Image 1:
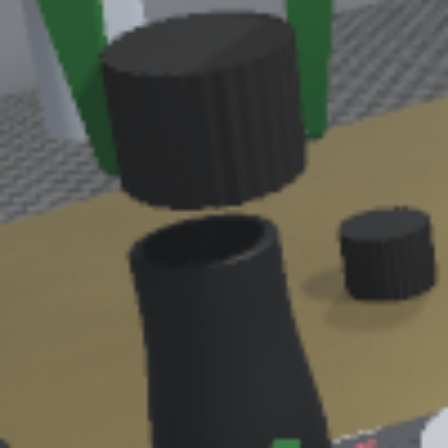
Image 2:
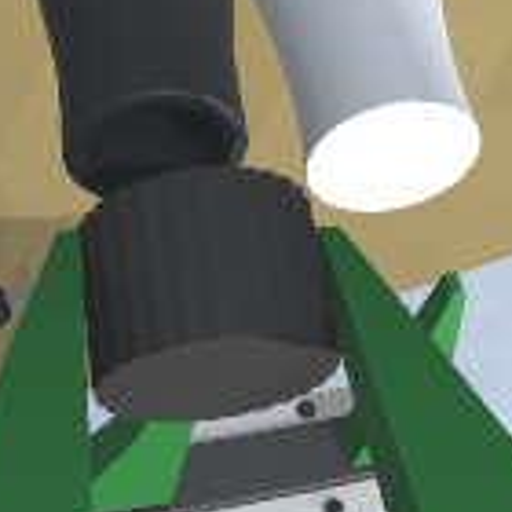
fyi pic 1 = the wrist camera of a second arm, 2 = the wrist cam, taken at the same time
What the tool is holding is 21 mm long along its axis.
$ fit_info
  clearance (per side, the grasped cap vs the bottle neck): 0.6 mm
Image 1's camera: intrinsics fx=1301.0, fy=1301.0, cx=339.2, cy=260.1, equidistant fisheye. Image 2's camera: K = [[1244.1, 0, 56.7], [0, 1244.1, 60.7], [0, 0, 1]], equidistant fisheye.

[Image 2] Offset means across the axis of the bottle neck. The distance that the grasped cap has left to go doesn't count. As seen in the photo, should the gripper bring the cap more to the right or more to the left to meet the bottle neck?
It should bring it more to the left.
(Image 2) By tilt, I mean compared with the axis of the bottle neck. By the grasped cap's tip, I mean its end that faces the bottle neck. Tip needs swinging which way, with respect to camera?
Away from the camera.
